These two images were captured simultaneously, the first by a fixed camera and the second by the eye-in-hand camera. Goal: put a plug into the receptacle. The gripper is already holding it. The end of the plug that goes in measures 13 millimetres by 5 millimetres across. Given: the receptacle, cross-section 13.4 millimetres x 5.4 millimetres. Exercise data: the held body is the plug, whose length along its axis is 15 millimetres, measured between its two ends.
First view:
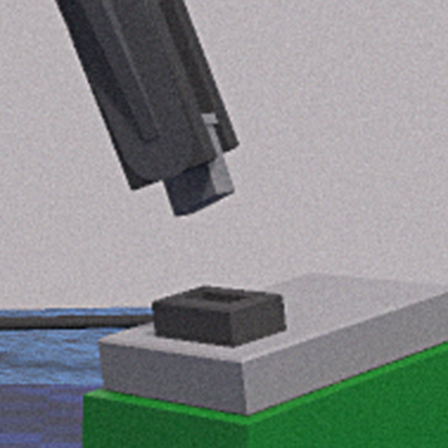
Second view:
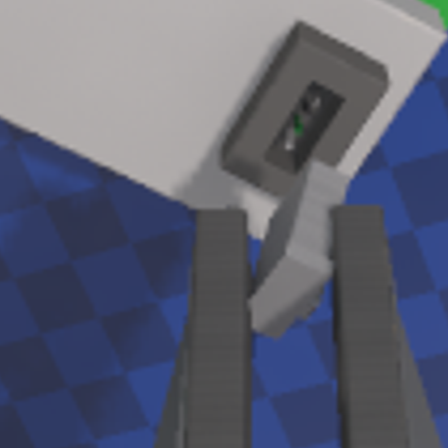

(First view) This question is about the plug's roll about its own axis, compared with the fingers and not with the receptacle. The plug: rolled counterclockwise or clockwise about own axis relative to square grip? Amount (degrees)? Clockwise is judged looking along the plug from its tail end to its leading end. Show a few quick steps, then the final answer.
Across its leading end, its midline runs from [183, 216] to [227, 193]
Square in the fingers, that would run from [174, 217] to [235, 192]
So it's rolled about 25° clockwise
Answer: clockwise, 25°
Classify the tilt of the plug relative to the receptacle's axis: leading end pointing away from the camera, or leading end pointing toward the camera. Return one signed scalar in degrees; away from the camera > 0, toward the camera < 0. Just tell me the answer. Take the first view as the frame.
-18
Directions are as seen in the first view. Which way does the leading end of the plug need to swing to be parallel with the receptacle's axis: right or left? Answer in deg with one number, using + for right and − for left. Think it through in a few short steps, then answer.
Leading end at [205, 205]
10 mm back along its center line: [188, 155]
If it were straight, that would be at [198, 152]
The difference has a component of 11.0 px left
At about 5.35 px/mm, that's 11.0 / 5.35 = 2.1 mm
Its tail end leans asin(2.1 / 10) = 12° that way, so its leading end points right
Answer: -12
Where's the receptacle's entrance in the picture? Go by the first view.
[216, 297]
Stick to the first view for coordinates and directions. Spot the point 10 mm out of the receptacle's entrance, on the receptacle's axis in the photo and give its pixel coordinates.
[210, 245]
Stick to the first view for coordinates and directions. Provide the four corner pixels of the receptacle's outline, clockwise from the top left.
[182, 297], [203, 291], [251, 296], [230, 303]
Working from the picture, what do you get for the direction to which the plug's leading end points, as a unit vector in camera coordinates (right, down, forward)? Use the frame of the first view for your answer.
[0.32, 0.94, -0.11]
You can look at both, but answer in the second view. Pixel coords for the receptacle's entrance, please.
[303, 129]
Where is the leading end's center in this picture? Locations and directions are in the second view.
[308, 197]
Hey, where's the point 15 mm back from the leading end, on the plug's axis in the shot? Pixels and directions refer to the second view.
[281, 296]
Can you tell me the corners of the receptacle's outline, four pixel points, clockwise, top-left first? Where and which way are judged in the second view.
[311, 80], [346, 98], [296, 176], [261, 159]
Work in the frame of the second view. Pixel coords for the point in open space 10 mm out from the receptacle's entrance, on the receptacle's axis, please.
[305, 165]
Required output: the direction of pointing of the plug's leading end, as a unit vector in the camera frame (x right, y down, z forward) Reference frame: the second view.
[0.21, -0.66, 0.72]
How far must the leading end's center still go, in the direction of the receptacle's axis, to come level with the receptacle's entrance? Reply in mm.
17.8 mm
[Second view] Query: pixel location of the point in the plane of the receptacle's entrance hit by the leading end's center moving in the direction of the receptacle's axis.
[304, 129]
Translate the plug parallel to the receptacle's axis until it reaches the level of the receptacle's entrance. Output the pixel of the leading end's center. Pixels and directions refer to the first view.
[215, 297]
